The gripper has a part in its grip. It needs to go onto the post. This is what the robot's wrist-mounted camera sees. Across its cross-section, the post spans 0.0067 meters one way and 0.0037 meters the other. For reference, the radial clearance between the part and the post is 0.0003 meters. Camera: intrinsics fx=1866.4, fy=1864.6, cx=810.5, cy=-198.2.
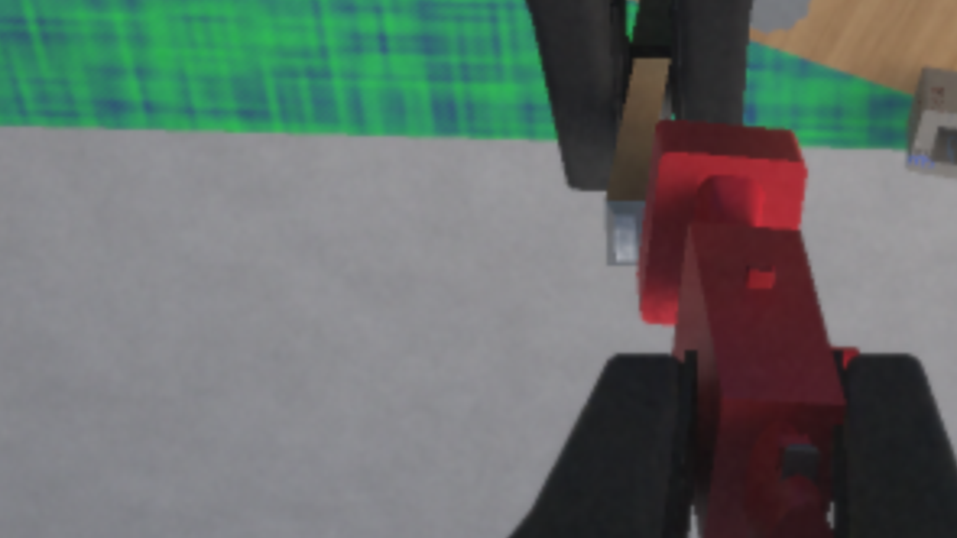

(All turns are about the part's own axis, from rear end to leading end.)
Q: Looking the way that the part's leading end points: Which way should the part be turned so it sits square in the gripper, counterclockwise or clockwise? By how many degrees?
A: Counterclockwise, 8°
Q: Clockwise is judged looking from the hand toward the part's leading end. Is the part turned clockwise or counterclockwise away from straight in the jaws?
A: Clockwise
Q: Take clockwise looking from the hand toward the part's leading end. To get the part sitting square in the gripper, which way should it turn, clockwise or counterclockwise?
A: Counterclockwise
